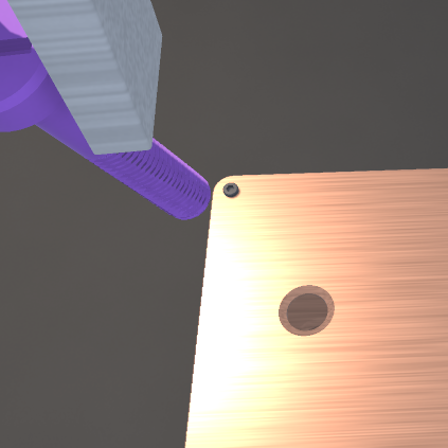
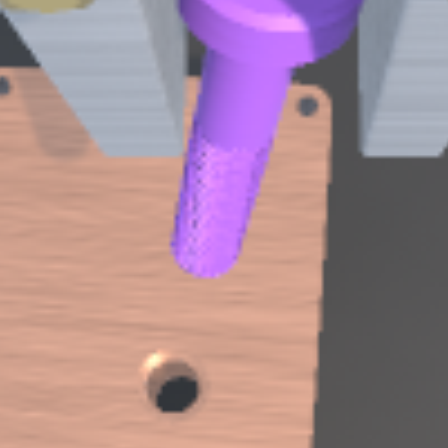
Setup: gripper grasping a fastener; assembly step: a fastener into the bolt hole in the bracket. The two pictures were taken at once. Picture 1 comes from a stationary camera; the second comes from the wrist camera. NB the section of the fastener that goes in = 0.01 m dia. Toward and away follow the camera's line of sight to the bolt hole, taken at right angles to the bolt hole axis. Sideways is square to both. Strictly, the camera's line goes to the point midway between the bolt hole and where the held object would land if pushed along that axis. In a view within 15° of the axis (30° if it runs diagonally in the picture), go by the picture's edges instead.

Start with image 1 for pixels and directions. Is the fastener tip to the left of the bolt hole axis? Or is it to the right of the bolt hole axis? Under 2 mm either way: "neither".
left
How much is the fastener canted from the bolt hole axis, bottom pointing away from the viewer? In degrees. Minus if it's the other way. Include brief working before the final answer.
Bottom at [188, 197]
50 mm back along its center line: [49, 95]
If it were straight, that would be at [101, 36]
The difference has a component of 30.0 px toward the viewer
At about 4.97 px/mm, that's 30.0 / 4.97 = 6.0 mm
Its tail end leans asin(6.0 / 50) = 7° that way, so its bottom points away from the viewer
Answer: 7
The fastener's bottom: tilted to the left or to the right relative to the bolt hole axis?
right
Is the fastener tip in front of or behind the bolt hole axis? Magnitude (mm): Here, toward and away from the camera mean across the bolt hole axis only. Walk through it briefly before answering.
Bottom at [188, 197], bolt hole at [306, 310]
Gap along the axis ≈ 77.9 mm
Pushed straight in, it lands at [267, 343]
Its miss has a component of 13.0 px toward the viewer
Scale that way ≈ 3.33 px/mm
Offset = 13.0 / 3.33 = 3.9 mm
Answer: 3.9 mm in front
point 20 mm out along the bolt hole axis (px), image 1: [293, 278]
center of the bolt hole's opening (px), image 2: [172, 385]
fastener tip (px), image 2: [205, 247]
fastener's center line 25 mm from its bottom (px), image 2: [226, 159]
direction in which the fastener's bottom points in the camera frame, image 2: [-0.15, 0.49, 0.86]
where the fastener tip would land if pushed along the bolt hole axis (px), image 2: [224, 345]
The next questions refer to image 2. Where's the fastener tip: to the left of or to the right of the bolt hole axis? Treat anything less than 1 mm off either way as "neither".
right
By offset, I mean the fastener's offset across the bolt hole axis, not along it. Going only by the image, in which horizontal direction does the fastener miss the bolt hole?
Rightward
